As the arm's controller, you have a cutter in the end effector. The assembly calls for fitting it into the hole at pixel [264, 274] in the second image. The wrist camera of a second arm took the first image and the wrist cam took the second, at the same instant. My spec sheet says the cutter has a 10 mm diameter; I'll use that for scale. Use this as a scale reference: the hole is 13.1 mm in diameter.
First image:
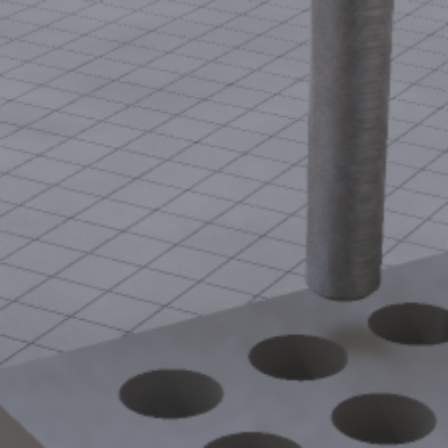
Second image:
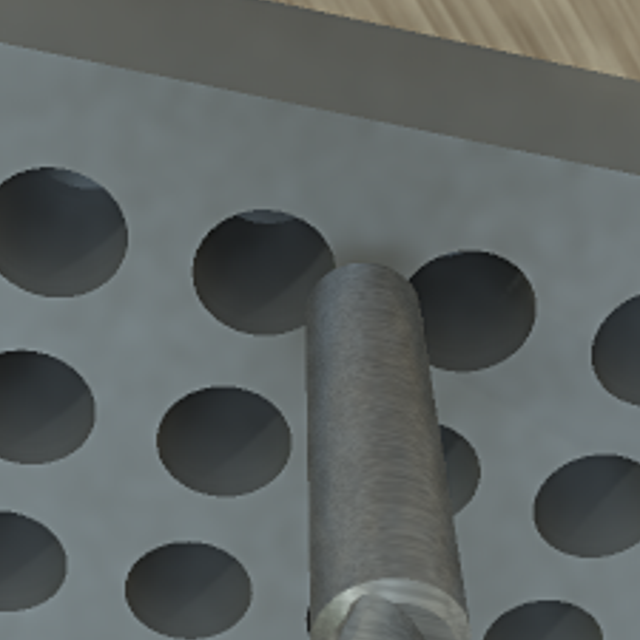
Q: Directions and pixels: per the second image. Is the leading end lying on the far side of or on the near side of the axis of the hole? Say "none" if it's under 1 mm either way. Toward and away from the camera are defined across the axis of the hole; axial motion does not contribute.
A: none
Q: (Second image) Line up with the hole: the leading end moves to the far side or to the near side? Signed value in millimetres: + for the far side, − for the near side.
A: +0.2
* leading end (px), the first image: (342, 288)
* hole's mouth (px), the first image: (298, 357)
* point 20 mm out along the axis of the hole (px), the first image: (301, 214)
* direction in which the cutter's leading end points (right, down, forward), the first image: [-0.05, 0.82, 0.56]
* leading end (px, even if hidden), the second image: (362, 307)
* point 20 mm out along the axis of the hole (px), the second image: (260, 394)
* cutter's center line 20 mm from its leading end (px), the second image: (373, 439)
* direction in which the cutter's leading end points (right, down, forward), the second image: [-0.04, -0.48, 0.88]
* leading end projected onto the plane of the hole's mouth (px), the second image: (359, 270)
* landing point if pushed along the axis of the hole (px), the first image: (341, 335)
